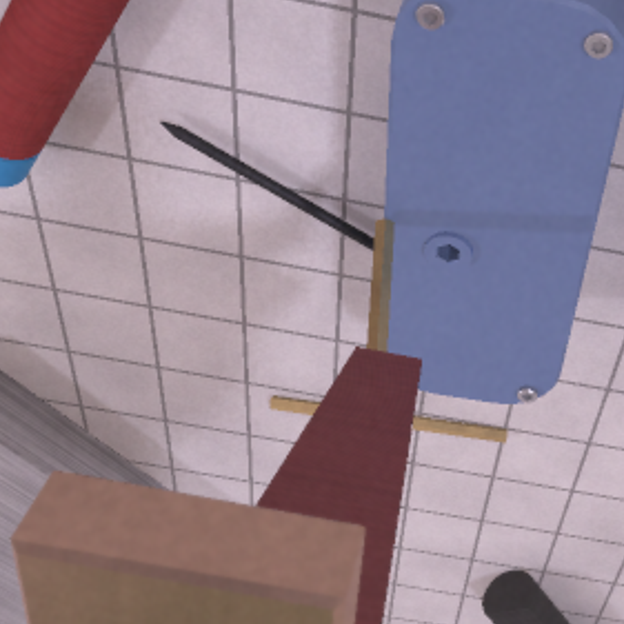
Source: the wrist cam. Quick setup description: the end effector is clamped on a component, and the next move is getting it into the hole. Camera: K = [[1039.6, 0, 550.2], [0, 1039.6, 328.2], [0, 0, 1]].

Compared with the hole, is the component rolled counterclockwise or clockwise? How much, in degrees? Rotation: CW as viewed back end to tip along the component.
Unclear from this view: somewhere between 16 deg clockwise and 18 deg counterclockwise. I'd look again from closer, or from another side.
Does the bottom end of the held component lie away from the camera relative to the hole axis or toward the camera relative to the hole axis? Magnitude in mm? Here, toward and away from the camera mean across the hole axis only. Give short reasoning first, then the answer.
Tip at (385, 224), hole at (448, 254)
Gap along the axis ≈ 0.4 mm
Pushed straight in, it lands at (385, 222)
Its miss has a component of 15.0 px toward the camera
Scale that way ≈ 4.45 px/mm
Offset = 15.0 / 4.45 = 3.4 mm
=> toward, 3.4 mm
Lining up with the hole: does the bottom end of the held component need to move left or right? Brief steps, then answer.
Tip at (385, 224), hole at (448, 254)
Gap along the axis ≈ 0.4 mm
Pushed straight in, it lands at (385, 222)
Its miss has a component of 68.5 px left
Scale that way ≈ 6.11 px/mm
Offset = 68.5 / 6.11 = 11.2 mm
=> right
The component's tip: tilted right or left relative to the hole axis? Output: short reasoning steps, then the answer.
Tip at (385, 224)
20 mm back along its center line: (378, 323)
If it were straight, that would be at (360, 311)
The difference has a component of 20.6 px right
At about 6.73 px/mm, that's 20.6 / 6.73 = 3.1 mm
Its back end leans asin(3.1 / 20) = 9° that way, so its tip points left
=> left
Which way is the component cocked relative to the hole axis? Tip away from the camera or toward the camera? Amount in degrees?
toward, 6 deg
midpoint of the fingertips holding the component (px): (384, 394)
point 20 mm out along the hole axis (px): (429, 341)
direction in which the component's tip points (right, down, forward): [-0.04, -0.81, 0.59]
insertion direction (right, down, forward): [0.08, -0.72, 0.69]
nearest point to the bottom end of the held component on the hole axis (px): (447, 256)
